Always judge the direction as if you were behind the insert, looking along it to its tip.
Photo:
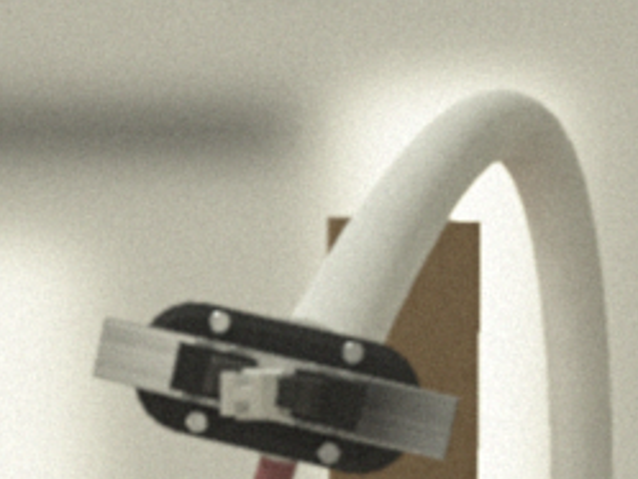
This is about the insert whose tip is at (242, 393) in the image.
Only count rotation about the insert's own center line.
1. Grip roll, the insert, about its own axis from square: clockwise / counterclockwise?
clockwise
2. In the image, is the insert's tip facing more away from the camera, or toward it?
toward
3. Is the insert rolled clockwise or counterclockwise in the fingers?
clockwise
